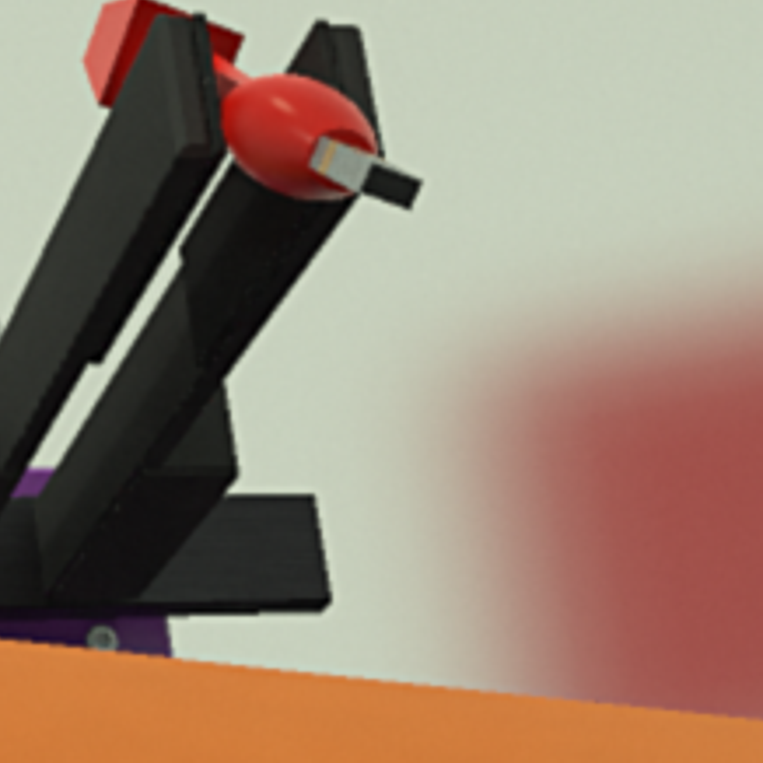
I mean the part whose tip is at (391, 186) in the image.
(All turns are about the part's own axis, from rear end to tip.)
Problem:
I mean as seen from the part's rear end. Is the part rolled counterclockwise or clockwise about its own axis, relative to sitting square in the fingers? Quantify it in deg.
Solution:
counterclockwise, 16°
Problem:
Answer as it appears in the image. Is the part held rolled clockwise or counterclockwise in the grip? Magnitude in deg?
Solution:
clockwise, 16°
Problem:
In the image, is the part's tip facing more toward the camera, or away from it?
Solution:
toward
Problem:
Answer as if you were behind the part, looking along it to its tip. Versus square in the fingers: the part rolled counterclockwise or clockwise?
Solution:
counterclockwise
